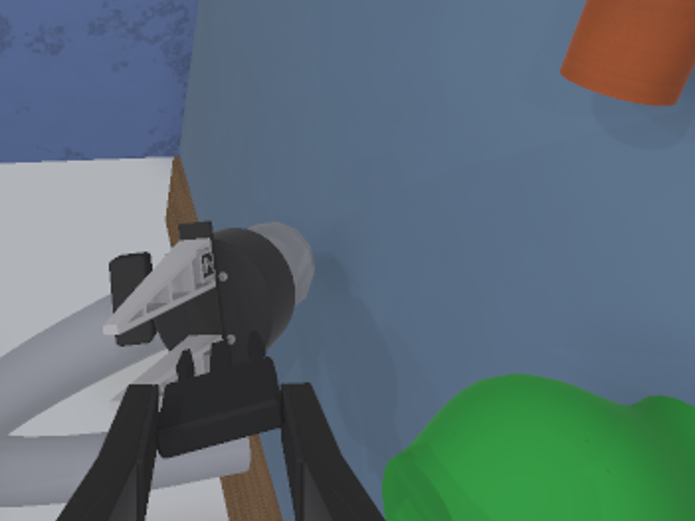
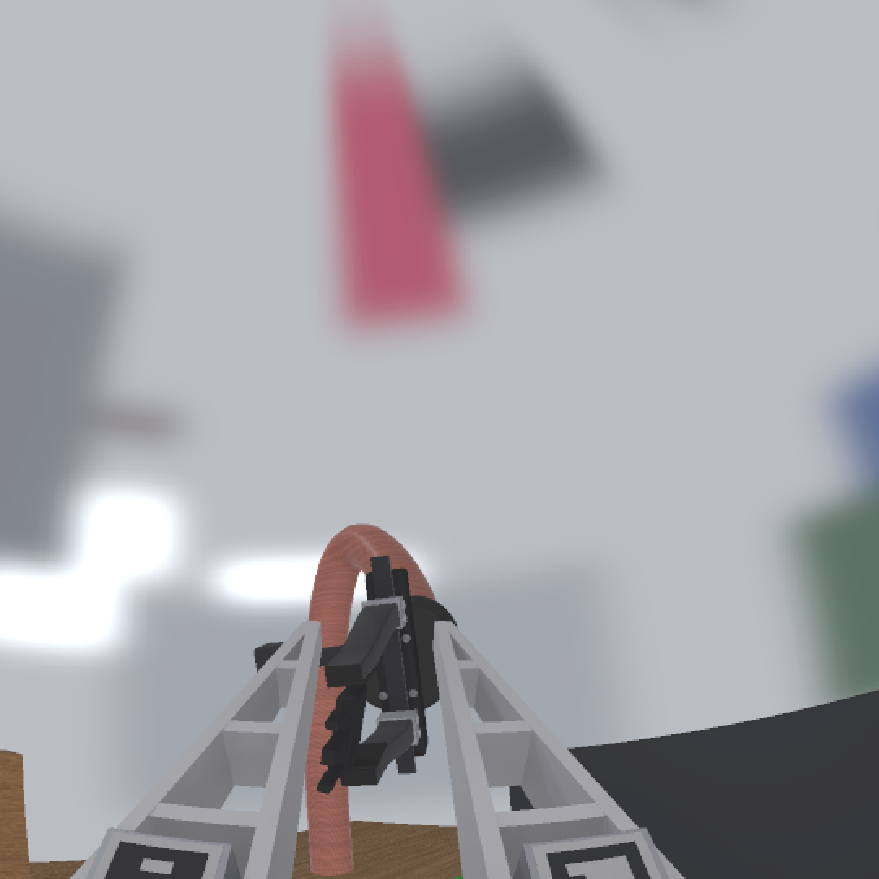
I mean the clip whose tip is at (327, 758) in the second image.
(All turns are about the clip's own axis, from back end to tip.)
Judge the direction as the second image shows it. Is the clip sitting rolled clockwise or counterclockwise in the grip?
clockwise
